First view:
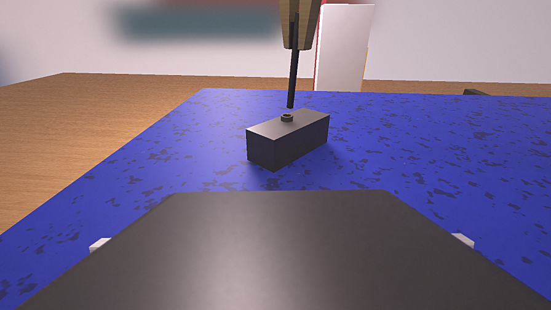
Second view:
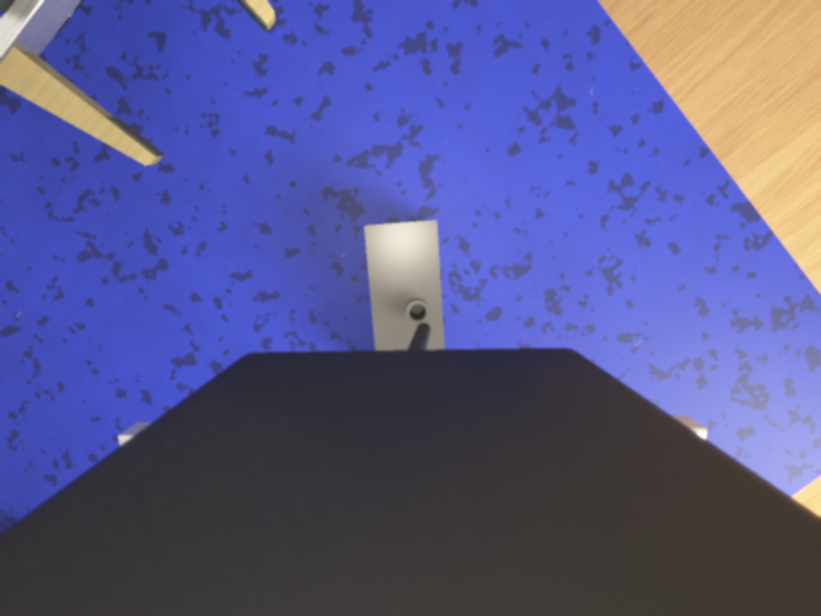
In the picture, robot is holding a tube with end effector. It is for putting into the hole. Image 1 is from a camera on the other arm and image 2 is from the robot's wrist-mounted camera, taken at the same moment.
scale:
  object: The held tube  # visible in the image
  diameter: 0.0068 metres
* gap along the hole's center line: 6 mm
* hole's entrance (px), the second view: (417, 312)

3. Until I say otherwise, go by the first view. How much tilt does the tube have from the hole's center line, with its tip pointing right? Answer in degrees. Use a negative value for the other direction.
-3

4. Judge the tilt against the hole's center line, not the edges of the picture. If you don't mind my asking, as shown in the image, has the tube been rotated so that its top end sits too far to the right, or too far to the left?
Its top end sits 3° too far to the right.
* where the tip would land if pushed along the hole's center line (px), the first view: (289, 113)
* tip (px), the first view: (289, 107)
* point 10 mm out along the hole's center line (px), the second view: (418, 317)

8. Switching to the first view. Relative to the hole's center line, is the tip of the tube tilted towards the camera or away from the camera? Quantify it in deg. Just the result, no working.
away, 6°
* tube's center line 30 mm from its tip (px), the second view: (418, 345)
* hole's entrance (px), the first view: (287, 115)
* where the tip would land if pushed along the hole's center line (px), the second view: (423, 326)

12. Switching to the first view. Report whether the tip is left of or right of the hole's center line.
right

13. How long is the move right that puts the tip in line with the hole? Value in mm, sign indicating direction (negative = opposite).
-3
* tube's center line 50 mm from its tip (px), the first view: (295, 55)
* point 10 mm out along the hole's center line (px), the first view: (287, 105)
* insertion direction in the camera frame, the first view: [-0.01, 0.88, 0.48]

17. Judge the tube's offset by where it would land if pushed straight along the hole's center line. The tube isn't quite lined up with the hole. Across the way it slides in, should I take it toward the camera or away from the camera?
toward

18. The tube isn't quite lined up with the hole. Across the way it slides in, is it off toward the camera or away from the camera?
away
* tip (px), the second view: (423, 329)

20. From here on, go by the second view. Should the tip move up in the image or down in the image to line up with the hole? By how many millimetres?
up, 7 mm
